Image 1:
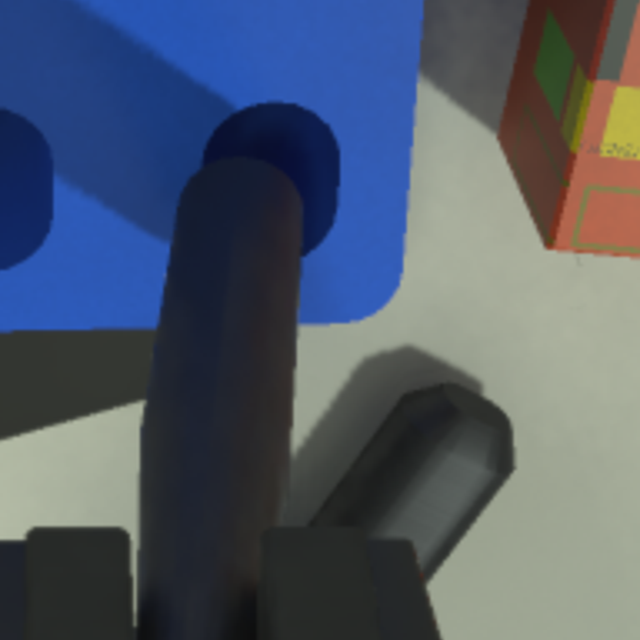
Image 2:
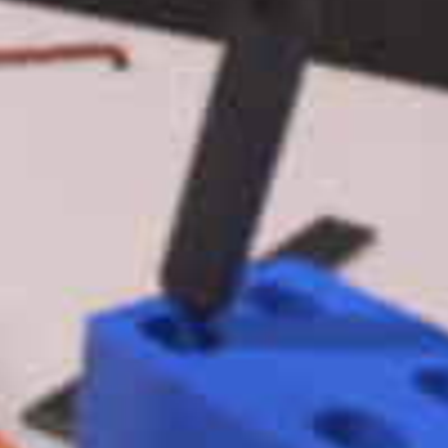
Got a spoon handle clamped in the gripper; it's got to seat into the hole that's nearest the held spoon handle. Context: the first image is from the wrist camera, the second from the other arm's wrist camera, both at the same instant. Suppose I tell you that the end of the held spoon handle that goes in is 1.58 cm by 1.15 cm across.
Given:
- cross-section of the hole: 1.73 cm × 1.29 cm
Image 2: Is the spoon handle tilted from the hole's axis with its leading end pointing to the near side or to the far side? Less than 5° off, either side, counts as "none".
none
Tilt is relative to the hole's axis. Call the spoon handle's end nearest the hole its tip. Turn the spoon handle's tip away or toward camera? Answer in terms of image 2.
away
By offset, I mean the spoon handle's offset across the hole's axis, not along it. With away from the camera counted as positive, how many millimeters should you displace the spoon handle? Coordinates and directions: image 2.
-3 mm
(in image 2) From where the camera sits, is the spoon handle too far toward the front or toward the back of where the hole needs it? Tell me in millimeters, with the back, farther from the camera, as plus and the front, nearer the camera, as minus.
+3 mm
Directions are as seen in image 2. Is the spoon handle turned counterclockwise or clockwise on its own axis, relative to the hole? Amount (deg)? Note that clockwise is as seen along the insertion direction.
0°
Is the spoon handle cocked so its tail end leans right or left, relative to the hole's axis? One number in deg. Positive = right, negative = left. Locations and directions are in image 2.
9
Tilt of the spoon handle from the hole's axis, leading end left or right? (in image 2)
Left
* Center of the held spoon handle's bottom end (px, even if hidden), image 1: (241, 219)
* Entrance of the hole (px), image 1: (269, 185)
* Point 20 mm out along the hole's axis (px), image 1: (297, 293)
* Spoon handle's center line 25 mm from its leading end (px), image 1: (227, 341)
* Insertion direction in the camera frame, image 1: [-0.06, -0.48, 0.88]
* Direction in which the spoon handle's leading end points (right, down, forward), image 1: [0.10, -0.41, 0.91]
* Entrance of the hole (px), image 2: (182, 334)
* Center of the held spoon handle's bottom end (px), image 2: (189, 309)
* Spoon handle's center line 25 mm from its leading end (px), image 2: (228, 179)
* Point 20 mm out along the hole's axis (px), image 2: (194, 229)
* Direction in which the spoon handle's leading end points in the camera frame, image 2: [-0.26, 0.93, 0.28]
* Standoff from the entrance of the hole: 3 mm
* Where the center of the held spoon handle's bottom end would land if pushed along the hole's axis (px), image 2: (187, 327)
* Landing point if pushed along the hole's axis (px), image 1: (237, 202)
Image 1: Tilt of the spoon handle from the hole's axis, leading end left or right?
Right
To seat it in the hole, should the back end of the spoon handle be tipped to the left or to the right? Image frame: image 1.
right
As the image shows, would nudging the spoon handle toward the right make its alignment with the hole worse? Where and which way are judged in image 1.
No
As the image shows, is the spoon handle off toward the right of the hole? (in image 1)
No
